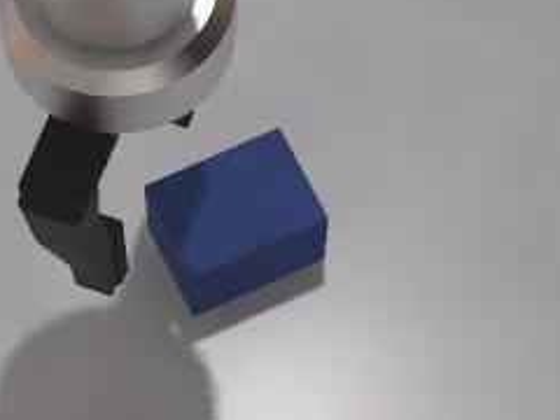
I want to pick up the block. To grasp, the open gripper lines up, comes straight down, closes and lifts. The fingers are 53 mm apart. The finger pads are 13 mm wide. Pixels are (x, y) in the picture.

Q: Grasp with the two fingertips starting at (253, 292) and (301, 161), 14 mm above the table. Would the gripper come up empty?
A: Yes.
